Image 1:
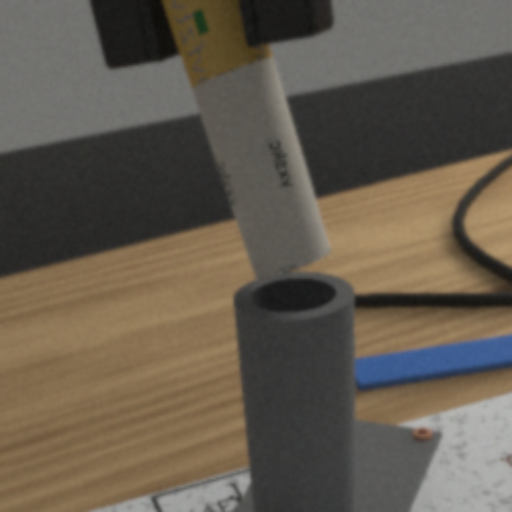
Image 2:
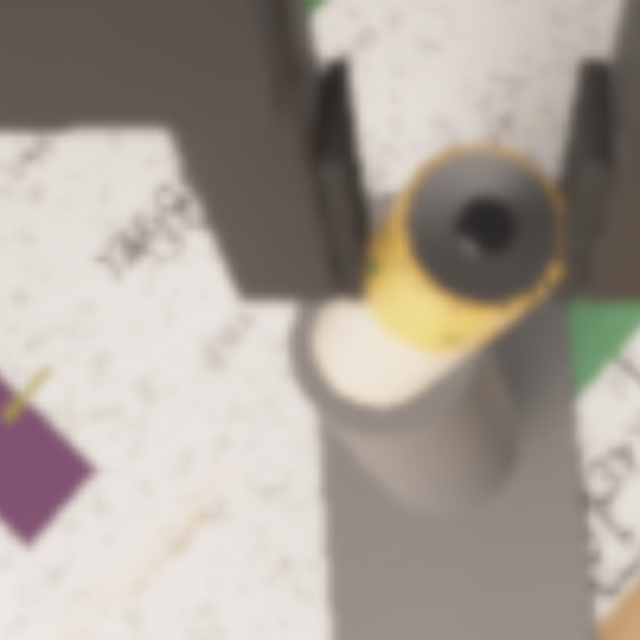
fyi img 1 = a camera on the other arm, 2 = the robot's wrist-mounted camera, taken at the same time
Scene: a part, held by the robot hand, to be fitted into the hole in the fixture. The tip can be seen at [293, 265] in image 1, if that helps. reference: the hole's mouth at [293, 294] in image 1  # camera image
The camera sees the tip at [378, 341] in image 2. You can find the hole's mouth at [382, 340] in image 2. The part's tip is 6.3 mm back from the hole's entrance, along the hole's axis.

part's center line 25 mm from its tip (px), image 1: [258, 154]
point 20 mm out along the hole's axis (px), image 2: [357, 300]
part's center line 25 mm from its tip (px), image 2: [411, 305]
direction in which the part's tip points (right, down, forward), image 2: [-0.21, 0.12, 0.97]
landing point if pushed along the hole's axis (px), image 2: [386, 353]
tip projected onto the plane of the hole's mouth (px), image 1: [294, 291]

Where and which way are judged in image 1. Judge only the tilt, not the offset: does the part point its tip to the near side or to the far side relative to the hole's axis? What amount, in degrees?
13° to the near side

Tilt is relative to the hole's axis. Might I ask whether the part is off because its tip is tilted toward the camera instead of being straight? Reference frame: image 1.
Yes

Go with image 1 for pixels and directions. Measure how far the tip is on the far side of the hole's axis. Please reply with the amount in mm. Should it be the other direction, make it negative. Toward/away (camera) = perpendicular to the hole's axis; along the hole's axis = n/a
2.0

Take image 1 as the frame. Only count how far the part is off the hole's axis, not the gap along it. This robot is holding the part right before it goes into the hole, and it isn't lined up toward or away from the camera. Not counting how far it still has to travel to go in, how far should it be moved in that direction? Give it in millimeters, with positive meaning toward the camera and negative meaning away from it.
+2.0 mm

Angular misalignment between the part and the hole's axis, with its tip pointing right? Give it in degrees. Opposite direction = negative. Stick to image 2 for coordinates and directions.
-19

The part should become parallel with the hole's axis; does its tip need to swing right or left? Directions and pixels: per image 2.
right
